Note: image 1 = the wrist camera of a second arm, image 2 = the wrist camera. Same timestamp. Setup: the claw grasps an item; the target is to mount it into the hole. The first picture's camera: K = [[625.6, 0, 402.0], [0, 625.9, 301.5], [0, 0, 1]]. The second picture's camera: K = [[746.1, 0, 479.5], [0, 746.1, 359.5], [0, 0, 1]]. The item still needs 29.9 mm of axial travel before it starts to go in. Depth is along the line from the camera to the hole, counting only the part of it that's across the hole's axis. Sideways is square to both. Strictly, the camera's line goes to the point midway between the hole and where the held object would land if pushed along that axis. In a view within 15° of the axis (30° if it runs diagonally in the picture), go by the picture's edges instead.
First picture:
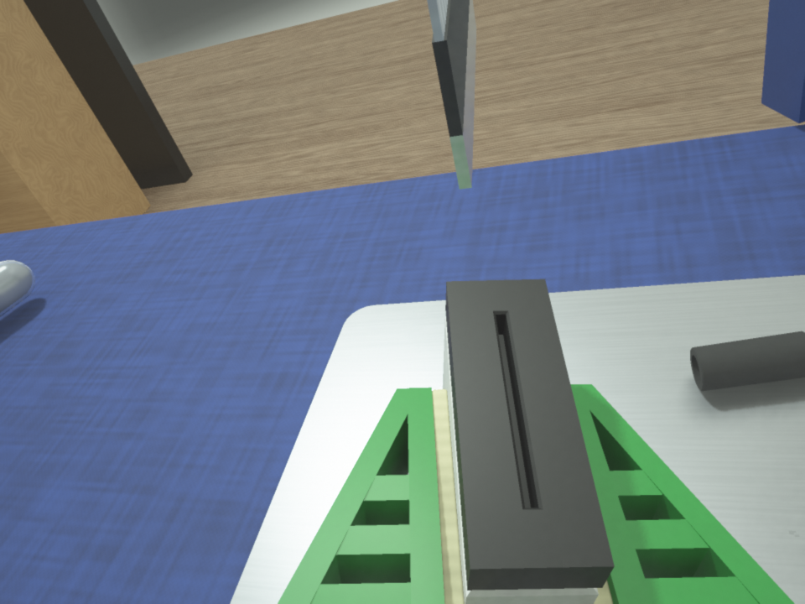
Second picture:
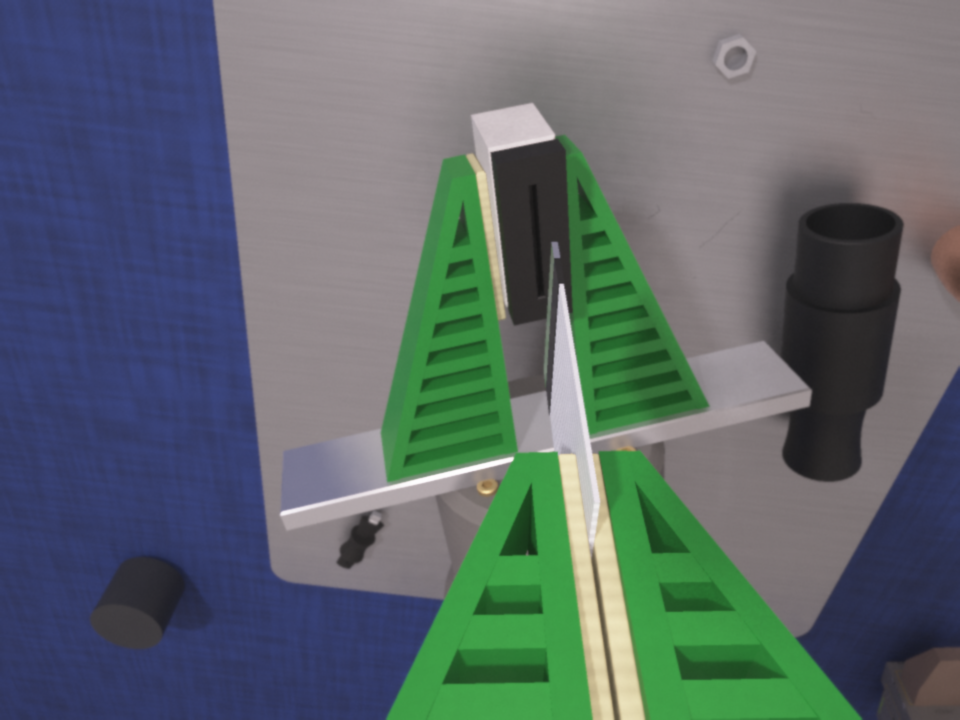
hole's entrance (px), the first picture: (514,397)
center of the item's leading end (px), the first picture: (469,96)
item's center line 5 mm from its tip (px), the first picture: (459,34)
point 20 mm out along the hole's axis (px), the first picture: (540,253)
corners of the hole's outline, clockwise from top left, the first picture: (495,312), (506,312), (539,506), (525,506)
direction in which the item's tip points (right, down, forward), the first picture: [0.22, 0.67, 0.71]
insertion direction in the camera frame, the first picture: [0.02, 0.69, 0.72]
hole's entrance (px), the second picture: (537,244)
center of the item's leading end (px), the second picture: (550,310)
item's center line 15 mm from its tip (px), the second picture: (559,379)
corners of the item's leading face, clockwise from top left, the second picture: (551,243), (557,243), (549,369), (543,369)
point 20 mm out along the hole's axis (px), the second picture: (569,305)
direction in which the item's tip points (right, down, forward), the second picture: [-0.01, -0.65, 0.76]
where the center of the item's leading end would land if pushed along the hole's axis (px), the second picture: (504,215)
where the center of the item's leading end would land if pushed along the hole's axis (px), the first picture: (455,342)
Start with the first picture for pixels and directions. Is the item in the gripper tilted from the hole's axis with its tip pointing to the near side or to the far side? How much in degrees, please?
2.2° to the far side
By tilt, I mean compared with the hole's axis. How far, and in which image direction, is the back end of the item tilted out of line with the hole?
10.8° to the left
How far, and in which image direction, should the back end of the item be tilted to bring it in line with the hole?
10.8° to the right
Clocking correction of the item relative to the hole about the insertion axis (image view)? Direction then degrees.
CCW 6.0 deg
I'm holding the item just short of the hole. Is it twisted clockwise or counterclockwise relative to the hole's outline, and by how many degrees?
Clockwise, 6.0 degrees.
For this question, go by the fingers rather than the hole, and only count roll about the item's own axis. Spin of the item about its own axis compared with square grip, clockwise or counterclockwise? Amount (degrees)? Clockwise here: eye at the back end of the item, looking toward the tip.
0.0°
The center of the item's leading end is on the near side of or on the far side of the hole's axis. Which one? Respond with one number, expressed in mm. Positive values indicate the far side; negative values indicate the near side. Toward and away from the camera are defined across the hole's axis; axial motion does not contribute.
+6.4
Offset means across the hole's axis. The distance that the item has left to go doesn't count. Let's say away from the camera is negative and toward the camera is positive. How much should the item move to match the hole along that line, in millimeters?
+6.4 mm
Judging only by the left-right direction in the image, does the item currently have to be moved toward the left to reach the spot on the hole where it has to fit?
No
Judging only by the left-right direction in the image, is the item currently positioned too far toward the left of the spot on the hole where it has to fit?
Yes
